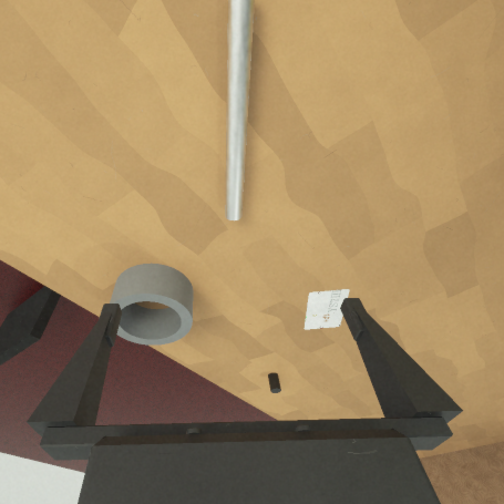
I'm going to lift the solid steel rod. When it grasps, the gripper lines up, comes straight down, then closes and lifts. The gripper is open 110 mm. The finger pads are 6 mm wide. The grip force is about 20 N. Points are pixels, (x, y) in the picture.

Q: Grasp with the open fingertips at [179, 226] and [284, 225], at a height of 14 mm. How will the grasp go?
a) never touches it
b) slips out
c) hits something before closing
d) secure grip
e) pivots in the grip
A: a
